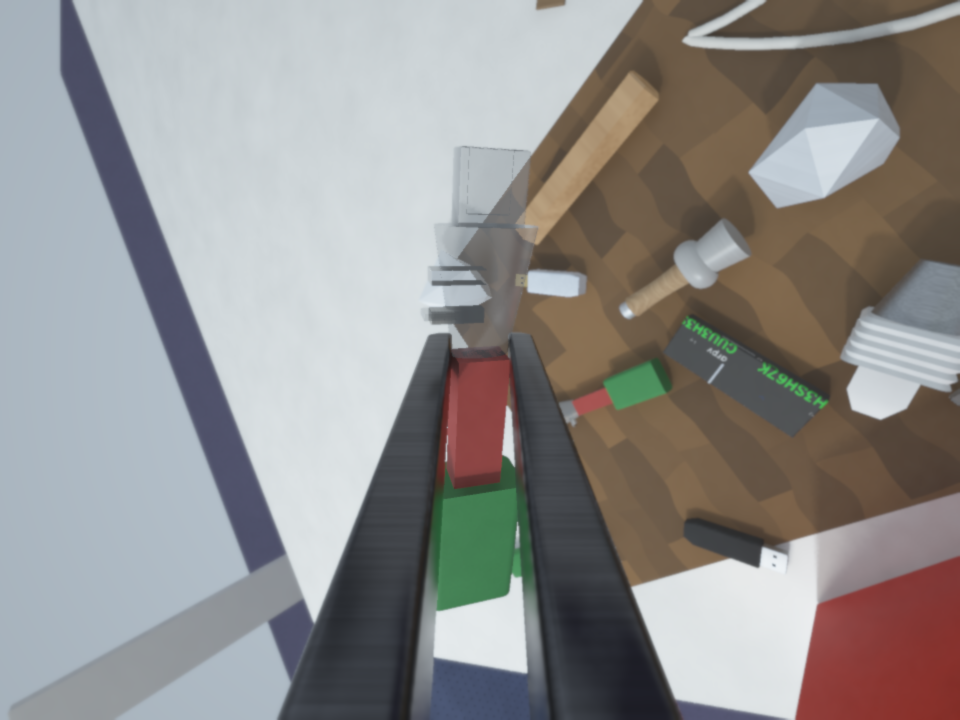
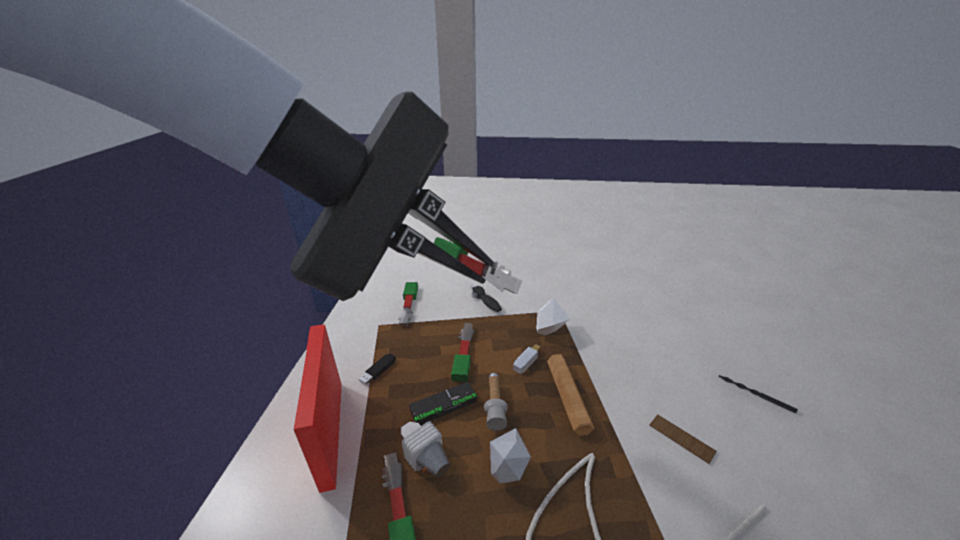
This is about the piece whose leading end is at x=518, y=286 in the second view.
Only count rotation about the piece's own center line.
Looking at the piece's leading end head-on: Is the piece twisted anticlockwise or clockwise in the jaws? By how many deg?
anticlockwise, 17 degrees
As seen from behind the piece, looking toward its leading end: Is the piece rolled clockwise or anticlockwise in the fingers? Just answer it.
clockwise
